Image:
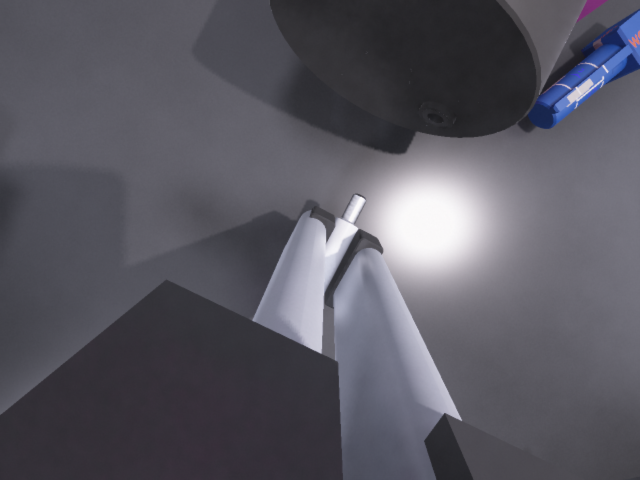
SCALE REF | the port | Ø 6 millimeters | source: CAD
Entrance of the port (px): [435, 118]
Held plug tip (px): [360, 195]
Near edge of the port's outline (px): [437, 114]
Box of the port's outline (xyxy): [427, 113, 443, 123]
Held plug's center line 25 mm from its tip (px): [328, 257]
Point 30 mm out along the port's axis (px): [396, 195]
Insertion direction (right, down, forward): [0.45, -0.89, 0.01]
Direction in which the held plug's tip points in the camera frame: [0.46, -0.89, 0.00]
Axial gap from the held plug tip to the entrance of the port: 34.7 mm
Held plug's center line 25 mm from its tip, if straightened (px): [329, 257]
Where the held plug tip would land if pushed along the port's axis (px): [404, 110]
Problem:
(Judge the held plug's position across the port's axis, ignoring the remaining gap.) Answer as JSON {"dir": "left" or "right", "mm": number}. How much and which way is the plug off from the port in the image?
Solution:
{"dir": "left", "mm": 11.0}
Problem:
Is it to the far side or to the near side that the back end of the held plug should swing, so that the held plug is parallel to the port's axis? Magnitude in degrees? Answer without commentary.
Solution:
Near side, 1 degree
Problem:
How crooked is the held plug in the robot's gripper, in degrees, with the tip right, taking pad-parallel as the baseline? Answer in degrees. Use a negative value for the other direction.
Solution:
0
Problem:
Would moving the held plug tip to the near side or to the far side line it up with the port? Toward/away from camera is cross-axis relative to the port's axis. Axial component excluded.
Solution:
Near side
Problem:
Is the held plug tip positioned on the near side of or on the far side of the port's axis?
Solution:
Far side
